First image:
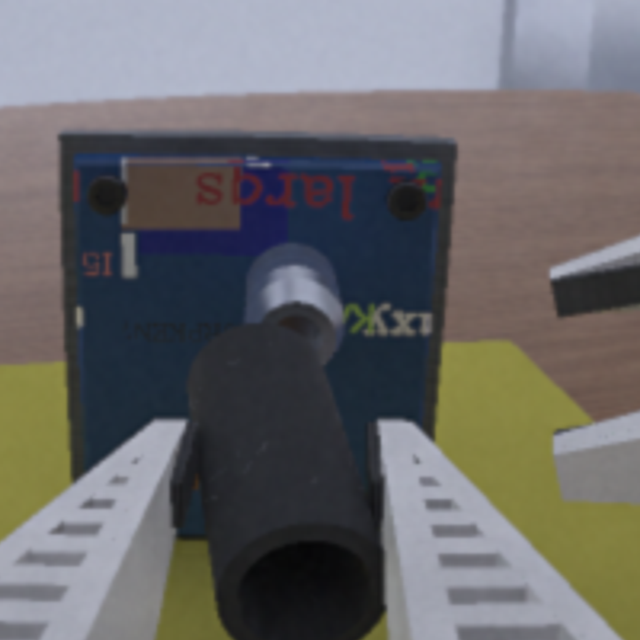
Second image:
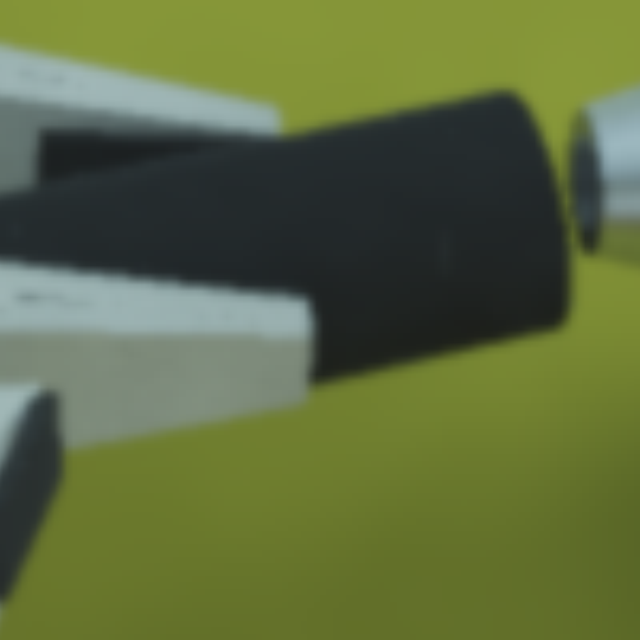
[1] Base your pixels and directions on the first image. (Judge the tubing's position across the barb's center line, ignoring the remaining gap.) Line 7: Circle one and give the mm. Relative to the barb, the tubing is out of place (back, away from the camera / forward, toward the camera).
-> Back, away from the camera, 6 mm
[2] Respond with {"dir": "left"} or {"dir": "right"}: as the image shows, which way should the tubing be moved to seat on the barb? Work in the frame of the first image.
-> {"dir": "right"}
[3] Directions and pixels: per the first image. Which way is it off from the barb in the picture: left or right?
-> Left
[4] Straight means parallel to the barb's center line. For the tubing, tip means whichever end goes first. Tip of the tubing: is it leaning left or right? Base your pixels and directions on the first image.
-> Left.
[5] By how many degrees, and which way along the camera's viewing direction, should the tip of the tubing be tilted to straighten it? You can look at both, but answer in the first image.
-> 7° away from the camera
